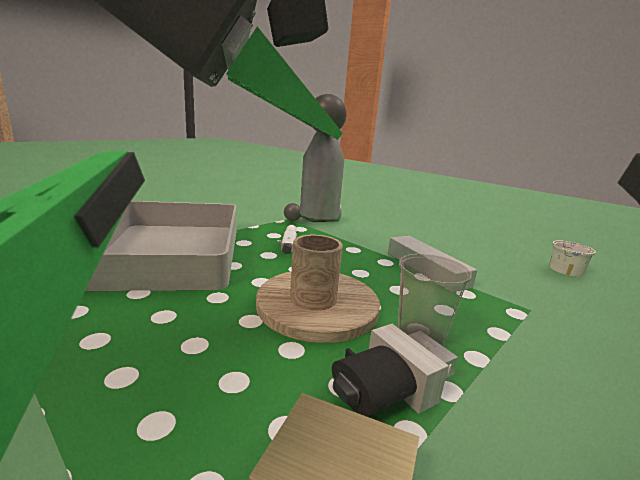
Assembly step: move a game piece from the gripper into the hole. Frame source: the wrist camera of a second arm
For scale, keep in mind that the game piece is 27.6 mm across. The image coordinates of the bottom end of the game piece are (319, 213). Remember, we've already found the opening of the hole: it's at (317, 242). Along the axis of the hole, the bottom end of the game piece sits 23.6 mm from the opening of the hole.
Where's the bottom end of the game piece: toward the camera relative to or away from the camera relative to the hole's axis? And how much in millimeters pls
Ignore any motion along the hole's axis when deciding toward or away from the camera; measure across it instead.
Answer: toward, 5.5 mm
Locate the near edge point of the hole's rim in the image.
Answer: (317, 250)
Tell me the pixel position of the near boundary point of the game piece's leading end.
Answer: (318, 219)
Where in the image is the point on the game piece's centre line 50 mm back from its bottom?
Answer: (325, 140)
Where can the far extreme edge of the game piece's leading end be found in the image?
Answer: (319, 209)
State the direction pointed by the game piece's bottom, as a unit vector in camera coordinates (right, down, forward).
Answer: [-0.08, 0.94, 0.34]
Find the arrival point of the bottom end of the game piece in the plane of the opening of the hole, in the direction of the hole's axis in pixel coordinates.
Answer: (316, 245)
